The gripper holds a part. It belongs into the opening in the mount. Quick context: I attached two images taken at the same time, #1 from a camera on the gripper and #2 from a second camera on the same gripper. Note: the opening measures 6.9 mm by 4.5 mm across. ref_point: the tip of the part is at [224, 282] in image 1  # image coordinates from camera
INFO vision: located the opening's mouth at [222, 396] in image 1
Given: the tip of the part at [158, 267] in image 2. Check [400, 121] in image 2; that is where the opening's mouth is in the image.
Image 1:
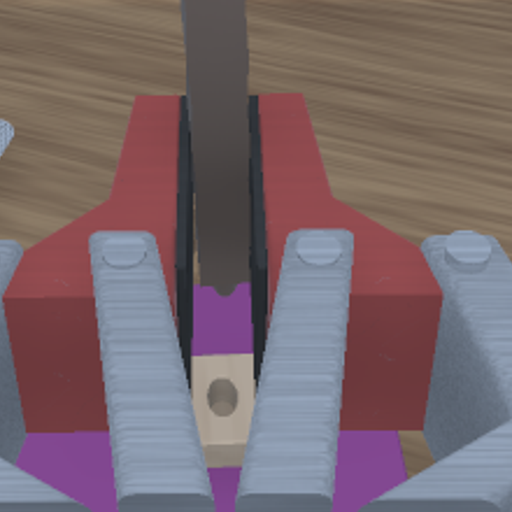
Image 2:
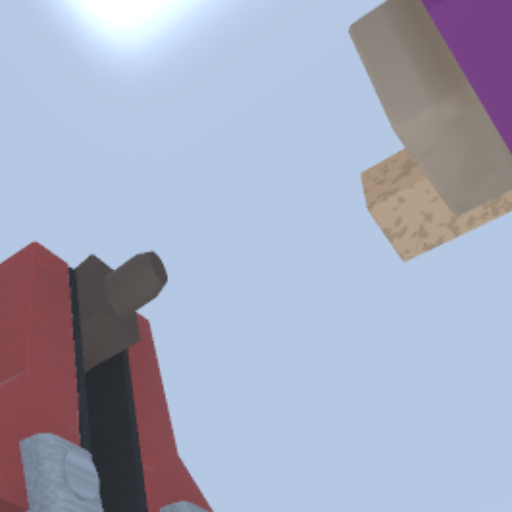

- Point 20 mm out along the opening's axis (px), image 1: [221, 307]
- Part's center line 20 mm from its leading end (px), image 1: [220, 186]
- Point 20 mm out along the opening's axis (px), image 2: [210, 231]
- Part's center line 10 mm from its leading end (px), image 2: [89, 315]
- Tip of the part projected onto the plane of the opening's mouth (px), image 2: [401, 126]
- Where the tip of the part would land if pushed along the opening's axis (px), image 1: [225, 402]
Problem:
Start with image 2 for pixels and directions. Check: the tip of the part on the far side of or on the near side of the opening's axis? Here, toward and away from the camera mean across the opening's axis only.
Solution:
Near side
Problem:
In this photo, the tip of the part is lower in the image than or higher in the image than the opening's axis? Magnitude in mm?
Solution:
0.5 mm lower
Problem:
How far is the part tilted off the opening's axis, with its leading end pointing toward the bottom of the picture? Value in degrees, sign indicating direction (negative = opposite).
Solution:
-5
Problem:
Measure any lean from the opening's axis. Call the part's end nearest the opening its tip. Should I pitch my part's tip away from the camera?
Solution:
No.
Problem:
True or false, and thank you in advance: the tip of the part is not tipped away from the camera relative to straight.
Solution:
False
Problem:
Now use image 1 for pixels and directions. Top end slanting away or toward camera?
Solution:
toward
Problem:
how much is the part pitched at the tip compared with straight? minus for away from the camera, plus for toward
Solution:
-5°
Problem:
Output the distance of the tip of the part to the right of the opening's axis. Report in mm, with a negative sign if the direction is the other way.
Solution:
+0.5
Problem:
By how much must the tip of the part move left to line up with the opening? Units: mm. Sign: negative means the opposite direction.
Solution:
+0.5
